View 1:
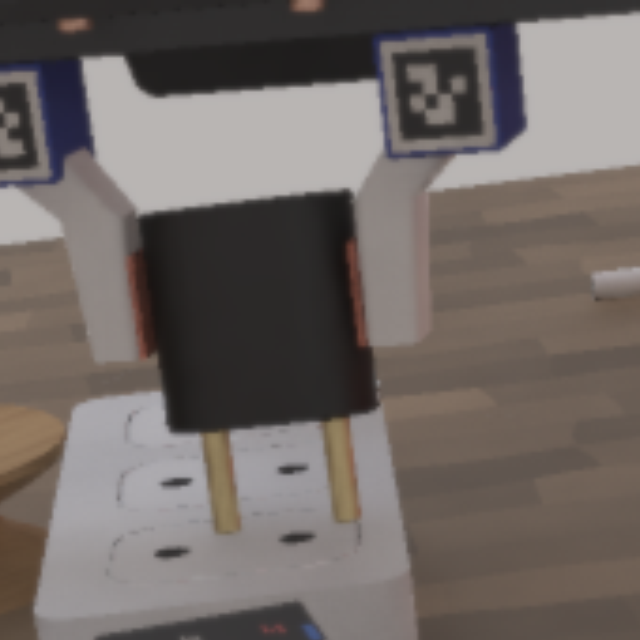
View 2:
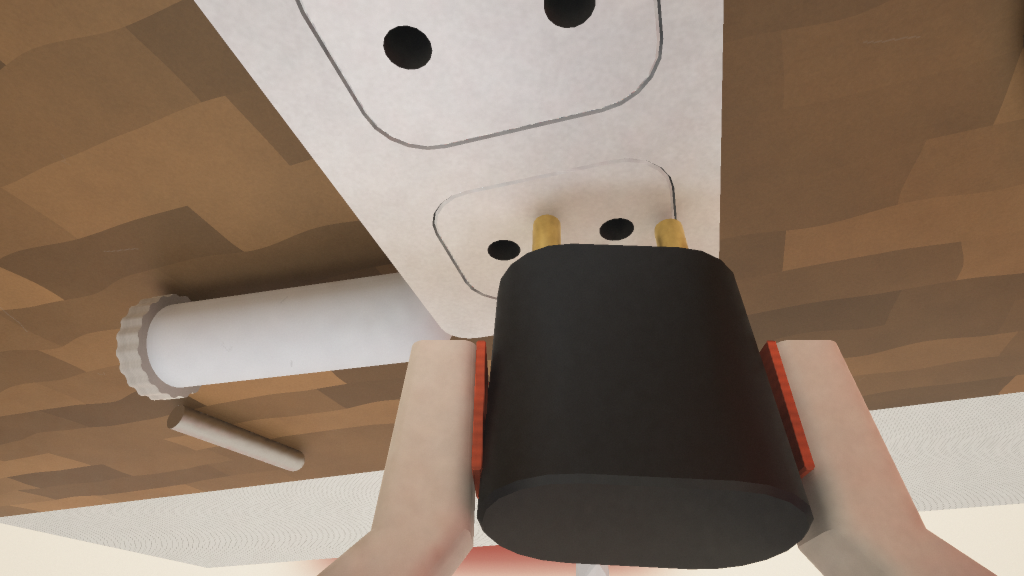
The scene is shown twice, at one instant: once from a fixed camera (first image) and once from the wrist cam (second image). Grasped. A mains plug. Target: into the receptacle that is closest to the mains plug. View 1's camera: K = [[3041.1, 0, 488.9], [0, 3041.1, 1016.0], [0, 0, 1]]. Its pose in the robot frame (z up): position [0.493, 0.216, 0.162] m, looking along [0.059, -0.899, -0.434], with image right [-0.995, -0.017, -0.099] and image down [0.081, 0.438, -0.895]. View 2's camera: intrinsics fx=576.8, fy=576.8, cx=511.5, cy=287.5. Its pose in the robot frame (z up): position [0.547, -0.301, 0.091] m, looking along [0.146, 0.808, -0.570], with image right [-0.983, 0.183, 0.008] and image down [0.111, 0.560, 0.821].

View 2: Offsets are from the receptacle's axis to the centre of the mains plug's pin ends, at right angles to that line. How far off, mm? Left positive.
-7.9 mm

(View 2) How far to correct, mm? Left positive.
7.9 mm

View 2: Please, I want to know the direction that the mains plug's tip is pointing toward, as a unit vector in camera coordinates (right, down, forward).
[0.05, -0.70, 0.71]

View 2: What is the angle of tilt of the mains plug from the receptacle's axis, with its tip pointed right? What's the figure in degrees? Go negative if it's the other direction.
1

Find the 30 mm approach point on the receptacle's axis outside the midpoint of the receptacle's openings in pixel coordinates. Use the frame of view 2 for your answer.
[571, 411]

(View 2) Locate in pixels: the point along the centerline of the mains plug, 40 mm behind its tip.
[632, 456]

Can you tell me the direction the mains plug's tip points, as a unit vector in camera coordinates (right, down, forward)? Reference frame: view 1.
[0.11, 0.96, 0.25]

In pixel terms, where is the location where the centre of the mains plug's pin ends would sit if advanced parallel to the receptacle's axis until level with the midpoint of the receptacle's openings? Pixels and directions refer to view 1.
[288, 533]

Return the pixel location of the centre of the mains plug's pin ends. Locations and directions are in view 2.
[607, 225]

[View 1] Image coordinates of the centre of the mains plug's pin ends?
[287, 527]

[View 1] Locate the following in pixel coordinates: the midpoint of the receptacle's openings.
[234, 545]

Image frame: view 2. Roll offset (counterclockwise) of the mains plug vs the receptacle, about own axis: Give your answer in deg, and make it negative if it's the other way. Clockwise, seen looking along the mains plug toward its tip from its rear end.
-16

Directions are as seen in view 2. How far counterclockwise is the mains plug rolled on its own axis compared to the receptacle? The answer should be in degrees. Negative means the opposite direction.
-16

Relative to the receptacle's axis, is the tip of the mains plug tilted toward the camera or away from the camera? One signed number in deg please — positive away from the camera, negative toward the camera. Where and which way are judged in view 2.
11

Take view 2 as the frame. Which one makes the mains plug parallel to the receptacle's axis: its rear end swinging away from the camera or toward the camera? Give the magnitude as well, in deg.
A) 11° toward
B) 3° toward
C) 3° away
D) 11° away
D

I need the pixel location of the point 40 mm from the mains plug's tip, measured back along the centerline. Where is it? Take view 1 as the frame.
[252, 257]

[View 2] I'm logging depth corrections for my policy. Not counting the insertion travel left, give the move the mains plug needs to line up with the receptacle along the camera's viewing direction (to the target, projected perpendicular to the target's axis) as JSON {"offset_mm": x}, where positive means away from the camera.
{"offset_mm": 3.5}

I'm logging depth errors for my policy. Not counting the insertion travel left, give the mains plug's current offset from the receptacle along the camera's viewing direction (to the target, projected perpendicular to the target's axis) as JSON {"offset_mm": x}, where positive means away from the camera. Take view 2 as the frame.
{"offset_mm": -3.5}

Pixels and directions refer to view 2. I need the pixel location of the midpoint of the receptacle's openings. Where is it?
[559, 240]

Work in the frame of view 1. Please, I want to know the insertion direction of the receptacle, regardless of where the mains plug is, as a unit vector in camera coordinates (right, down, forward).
[0.10, 0.90, 0.43]

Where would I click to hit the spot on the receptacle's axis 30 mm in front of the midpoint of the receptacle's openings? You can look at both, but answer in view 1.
[206, 348]

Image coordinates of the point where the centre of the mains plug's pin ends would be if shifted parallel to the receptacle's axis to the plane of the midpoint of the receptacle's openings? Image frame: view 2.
[606, 220]

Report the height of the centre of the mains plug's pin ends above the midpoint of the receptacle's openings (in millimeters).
1.0 mm
